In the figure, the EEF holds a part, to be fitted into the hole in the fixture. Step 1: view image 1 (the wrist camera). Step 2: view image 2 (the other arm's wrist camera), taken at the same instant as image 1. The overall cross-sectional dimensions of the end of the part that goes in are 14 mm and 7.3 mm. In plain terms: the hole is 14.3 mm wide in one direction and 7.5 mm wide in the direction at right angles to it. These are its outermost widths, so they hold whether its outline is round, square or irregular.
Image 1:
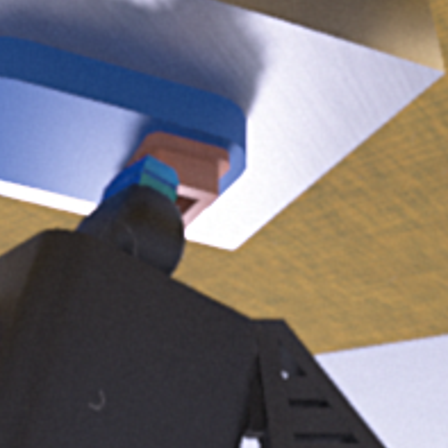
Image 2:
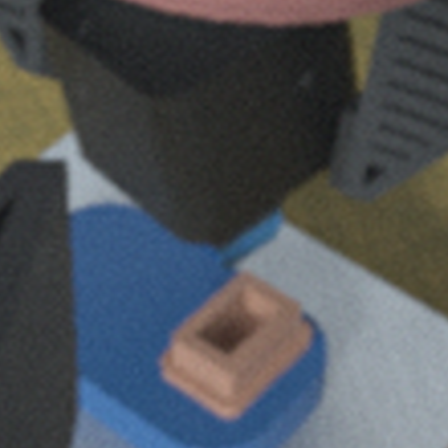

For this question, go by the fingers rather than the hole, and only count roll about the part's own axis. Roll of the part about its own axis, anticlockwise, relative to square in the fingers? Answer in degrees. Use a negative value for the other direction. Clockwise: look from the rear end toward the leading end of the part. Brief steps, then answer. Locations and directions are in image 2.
Across its leading end, its midline runs from (218, 262) to (266, 229)
Square in the fingers, that would run from (230, 267) to (254, 224)
So it's rolled about 29° clockwise
Answer: -29

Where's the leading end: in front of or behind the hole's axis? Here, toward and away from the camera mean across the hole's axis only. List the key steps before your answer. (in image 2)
Image 2: leading end at (242, 245), hole at (238, 320)
Image 1: leading end at (144, 172), hole at (167, 210)
Let g be the gap along the axis, d the offset away from image 2's camera, and s the offset to the right in image 2
s ≈ 0.4 mm
In image 2 it looks 13.5 mm out along the axis: 0.64 g + 0.77 d = 13.5
In image 1 it looks -6.7 mm out along the axis: 0.88 g - 0.46 d - 0.14 s = -6.7
Solving: g = 1.1 mm, d = 16.6 mm
Answer: Behind

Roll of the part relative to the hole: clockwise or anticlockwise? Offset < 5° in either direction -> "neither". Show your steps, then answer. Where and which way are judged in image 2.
Across its leading end, its midline runs from (218, 262) to (266, 229)
Matched to the hole, that would run from (222, 265) to (261, 227)
So it's rolled about 12° clockwise
Answer: Clockwise

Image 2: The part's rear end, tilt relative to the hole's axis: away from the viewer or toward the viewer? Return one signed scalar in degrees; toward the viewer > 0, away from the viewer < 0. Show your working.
If it were straight, the part would be seen about 43° from end-on
It's seen about 46° from end-on
Its rear end leans 46 - 43 = 3° away from the viewer, so its leading end points toward the viewer
Answer: -3

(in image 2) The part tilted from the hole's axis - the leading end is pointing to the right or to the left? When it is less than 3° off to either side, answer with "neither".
Right

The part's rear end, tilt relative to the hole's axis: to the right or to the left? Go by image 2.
Left
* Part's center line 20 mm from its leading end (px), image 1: (115, 272)
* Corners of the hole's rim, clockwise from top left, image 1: (163, 190), (200, 199), (170, 229), (136, 221)
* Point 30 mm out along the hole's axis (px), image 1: (159, 361)
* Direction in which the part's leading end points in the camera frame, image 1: [0.27, -0.81, 0.51]
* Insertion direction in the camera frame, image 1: [0.10, -0.83, 0.55]
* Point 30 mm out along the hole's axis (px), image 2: (241, 199)
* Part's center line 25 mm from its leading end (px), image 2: (220, 141)
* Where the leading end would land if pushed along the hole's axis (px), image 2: (242, 250)
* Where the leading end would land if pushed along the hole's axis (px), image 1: (144, 166)
